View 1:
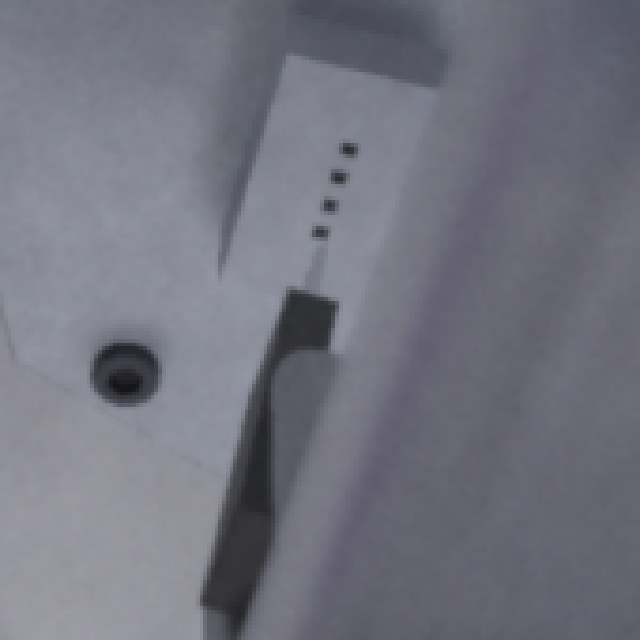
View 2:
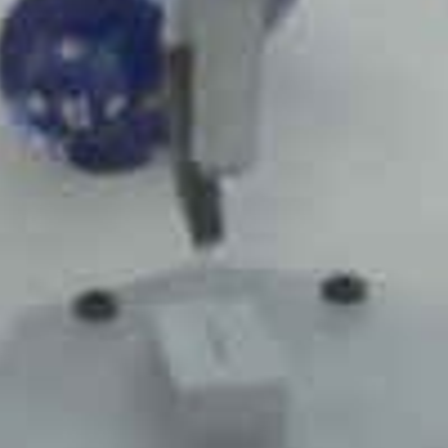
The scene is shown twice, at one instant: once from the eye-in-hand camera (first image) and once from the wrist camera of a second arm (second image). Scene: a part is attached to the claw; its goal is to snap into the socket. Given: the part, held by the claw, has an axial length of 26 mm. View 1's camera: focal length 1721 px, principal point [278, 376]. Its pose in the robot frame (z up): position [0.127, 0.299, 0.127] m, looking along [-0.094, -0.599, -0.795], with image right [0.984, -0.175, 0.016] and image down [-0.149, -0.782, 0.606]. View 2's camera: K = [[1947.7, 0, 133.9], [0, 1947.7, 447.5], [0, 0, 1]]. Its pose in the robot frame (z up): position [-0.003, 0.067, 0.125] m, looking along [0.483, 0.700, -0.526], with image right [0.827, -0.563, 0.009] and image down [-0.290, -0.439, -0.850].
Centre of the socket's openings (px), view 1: [334, 193]
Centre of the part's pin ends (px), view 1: [307, 287]
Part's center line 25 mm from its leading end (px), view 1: [246, 556]
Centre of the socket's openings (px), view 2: [216, 340]
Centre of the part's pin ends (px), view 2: [204, 261]
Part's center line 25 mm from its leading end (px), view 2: [187, 75]
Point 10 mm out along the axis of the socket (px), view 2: [218, 265]
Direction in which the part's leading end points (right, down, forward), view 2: [0.10, 0.73, 0.68]
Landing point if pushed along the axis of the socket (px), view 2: [201, 348]
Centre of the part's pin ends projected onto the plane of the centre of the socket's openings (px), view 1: [302, 204]
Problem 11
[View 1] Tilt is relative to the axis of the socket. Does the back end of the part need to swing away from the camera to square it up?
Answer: No
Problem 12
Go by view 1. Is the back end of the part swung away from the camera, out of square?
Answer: Yes
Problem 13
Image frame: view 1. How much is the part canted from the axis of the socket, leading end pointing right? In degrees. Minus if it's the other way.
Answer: 11
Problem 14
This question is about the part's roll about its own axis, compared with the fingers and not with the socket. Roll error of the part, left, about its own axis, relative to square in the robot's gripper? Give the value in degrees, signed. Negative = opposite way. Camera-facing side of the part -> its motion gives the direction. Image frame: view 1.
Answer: -1
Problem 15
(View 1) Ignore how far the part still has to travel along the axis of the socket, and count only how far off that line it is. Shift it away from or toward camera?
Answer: Toward
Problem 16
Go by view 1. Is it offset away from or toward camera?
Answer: Away
